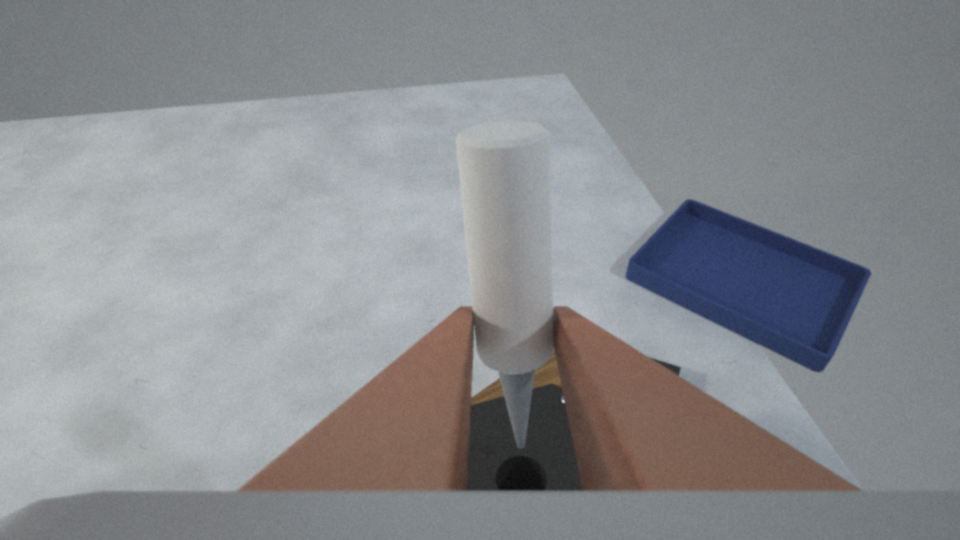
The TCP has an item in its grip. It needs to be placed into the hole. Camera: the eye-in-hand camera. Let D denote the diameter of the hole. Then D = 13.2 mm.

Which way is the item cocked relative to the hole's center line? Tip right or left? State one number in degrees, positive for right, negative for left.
+6
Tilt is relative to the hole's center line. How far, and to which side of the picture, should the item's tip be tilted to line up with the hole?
6° to the left
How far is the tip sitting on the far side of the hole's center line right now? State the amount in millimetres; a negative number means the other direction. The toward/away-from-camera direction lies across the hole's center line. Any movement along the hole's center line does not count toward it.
+5.0
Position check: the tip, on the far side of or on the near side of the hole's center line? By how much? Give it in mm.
5.0 mm to the far side
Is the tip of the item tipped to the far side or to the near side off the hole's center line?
Near side
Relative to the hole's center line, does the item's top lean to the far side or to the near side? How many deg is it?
15° to the far side
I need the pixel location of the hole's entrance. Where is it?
(521,479)
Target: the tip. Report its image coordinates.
(520,445)
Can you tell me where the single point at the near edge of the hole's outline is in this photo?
(519,504)
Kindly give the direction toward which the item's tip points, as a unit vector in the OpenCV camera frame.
[0.07, 0.88, 0.46]
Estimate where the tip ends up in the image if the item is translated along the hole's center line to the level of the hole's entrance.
(519,460)
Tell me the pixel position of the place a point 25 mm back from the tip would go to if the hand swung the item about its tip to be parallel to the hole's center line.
(525,387)
